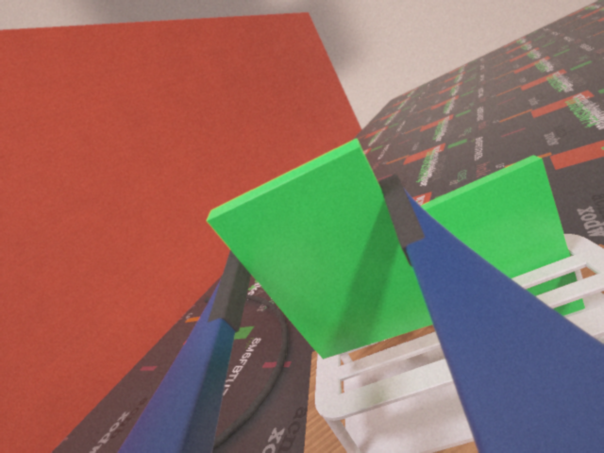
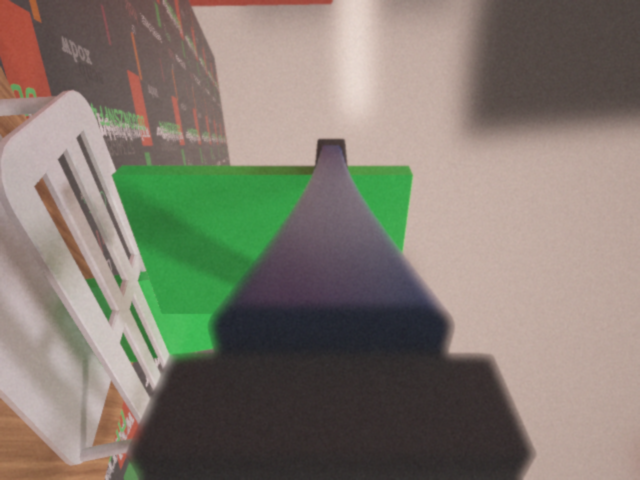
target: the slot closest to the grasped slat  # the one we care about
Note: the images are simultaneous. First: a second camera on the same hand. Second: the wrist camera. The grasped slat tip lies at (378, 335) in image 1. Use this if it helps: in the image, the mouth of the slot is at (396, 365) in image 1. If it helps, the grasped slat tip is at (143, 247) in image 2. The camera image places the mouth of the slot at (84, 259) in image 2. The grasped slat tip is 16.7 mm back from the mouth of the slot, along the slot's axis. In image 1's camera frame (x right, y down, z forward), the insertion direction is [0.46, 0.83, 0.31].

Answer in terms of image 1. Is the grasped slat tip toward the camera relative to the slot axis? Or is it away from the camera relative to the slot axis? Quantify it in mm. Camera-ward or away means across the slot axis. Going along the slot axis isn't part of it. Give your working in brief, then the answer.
Image 1: tip at (378, 335), slot at (396, 365)
Image 2: tip at (143, 247), slot at (84, 259)
Let g be the gap along the axis, d the offset away from image 1's camera, and s the offset to the right in image 1
s ≈ -0.4 mm
In image 1 it looks 13.2 mm out along the axis: 0.73 g + 0.68 d = 13.2
In image 2 it looks -1.4 mm across the axis (down is positive): -0.75 d + 0.66 s = -1.4
Solving: g = 16.7 mm, d = 1.5 mm
So: away, 1.5 mm
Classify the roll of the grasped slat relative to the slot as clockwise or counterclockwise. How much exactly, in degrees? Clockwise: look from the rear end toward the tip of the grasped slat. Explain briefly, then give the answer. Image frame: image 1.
Across its tip, its midline runs from (322, 353) to (440, 315)
Matched to the slot, that would run from (323, 356) to (438, 313)
So it's rolled about 3° clockwise
So: clockwise, 3°
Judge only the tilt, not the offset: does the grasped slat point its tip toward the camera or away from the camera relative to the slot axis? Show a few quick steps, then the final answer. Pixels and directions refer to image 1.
If it were straight, the grasped slat would be seen about 52° from end-on
It's seen about 40° from end-on
Its rear end leans 52 - 40 = 12° toward the camera, so its tip points away from the camera
So: away
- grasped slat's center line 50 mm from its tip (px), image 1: (324, 251)
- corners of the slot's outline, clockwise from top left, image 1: (339, 378), (455, 337), (461, 351), (339, 393)
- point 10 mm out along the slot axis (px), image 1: (387, 348)
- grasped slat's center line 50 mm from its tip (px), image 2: (304, 247)
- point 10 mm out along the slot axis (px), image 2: (120, 255)
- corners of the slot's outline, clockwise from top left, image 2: (48, 172), (118, 310), (112, 328), (35, 187)
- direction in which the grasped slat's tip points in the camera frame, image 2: [-1.00, 0.00, 0.00]
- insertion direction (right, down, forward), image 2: [-0.98, 0.13, -0.17]
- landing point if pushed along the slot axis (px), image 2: (84, 254)
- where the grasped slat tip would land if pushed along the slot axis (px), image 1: (394, 364)
